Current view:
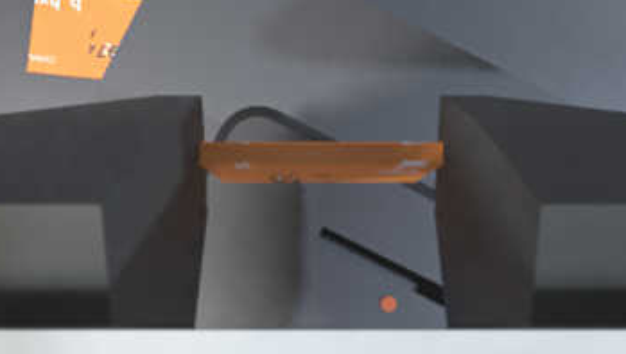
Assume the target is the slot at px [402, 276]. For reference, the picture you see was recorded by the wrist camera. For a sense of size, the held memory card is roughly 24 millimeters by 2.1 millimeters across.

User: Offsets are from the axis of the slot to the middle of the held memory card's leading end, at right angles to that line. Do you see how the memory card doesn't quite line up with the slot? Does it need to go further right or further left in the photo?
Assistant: It needs to go further right.
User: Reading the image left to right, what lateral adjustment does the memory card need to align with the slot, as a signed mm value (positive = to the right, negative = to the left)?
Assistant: +10.8 mm
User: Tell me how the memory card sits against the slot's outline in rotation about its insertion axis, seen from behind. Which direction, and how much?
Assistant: Counterclockwise, 27 degrees
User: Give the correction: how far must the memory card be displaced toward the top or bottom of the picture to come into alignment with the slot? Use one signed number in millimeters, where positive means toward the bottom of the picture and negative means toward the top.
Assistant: +13.0 mm
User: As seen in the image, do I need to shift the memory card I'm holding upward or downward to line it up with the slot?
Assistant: downward
